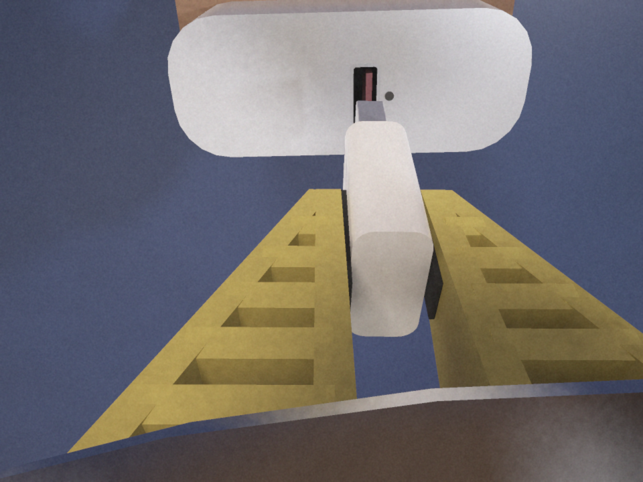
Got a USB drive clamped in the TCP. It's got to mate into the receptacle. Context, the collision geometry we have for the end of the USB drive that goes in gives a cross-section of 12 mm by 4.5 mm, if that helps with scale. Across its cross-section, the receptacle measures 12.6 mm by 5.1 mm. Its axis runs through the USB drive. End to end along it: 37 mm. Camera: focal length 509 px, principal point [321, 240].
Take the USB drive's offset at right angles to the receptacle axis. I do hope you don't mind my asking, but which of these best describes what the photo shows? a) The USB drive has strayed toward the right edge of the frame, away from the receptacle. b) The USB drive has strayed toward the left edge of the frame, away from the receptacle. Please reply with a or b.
b
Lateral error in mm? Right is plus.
-1.1 mm
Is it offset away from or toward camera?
Toward
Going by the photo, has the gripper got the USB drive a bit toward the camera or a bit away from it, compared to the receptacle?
A bit toward the camera, 1.9 mm.
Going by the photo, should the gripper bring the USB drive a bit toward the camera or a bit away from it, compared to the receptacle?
A bit away from the camera, 1.9 mm.
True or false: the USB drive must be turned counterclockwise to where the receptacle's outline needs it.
True
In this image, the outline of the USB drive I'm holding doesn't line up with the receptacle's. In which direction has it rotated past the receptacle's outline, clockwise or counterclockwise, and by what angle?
Clockwise, 2.1°.
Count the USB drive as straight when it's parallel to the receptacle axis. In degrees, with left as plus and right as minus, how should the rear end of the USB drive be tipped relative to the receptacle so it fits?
-2.6°
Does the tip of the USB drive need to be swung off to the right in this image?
No.
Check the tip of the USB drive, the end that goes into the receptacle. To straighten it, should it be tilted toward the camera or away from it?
Away from it
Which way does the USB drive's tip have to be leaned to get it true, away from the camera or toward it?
Away
